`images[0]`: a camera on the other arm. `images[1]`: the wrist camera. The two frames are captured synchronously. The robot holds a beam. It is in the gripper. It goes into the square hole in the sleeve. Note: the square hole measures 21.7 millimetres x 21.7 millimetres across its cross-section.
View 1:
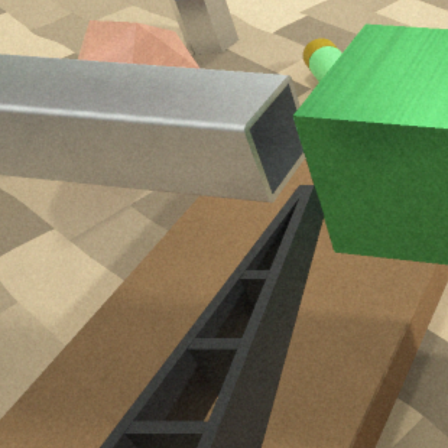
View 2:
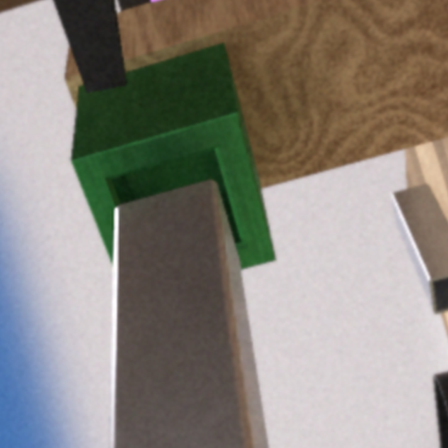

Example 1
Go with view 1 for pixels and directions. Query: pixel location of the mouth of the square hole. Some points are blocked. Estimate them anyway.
[348, 136]

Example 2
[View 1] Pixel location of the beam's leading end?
[280, 138]

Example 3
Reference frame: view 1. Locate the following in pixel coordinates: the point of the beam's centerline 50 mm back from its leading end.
[68, 119]

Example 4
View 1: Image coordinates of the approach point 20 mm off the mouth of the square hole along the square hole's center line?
[259, 128]

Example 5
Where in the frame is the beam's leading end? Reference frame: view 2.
[179, 238]

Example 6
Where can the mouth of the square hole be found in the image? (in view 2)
[178, 213]

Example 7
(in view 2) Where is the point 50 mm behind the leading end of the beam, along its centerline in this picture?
[190, 398]

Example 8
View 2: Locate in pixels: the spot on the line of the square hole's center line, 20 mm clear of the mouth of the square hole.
[181, 264]

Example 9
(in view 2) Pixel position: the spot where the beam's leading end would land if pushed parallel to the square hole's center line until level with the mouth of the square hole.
[176, 203]

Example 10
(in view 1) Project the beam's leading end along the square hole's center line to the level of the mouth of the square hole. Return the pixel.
[344, 144]

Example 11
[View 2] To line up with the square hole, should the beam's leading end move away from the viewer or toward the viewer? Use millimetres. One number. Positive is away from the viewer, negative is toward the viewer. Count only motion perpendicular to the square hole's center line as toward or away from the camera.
2.3

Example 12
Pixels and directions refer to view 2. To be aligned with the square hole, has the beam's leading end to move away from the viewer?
Yes

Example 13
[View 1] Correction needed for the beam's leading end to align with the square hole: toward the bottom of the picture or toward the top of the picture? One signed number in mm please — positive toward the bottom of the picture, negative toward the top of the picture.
-1.7

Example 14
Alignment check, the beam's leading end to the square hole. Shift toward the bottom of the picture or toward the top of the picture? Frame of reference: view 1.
Up
